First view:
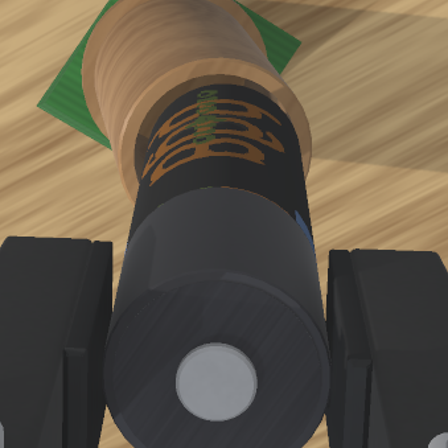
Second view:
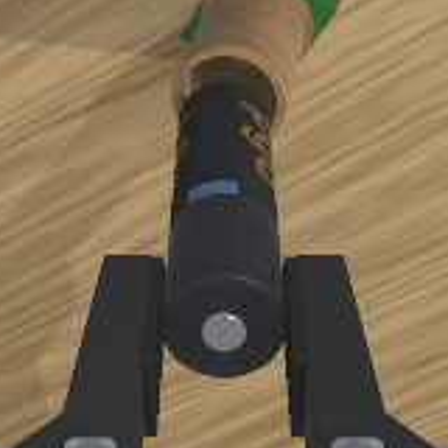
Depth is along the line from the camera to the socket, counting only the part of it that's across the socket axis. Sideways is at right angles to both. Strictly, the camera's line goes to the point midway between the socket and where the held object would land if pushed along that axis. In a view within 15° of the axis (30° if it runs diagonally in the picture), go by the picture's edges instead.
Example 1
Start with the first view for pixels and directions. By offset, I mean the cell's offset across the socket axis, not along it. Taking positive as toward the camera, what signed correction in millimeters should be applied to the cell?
-1.5 mm

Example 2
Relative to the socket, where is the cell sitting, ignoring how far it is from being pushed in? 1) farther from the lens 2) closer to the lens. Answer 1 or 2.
2

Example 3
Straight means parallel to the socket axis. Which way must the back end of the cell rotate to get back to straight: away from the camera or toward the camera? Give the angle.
Away from the camera, 5°

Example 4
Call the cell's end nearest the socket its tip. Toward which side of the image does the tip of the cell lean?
Right
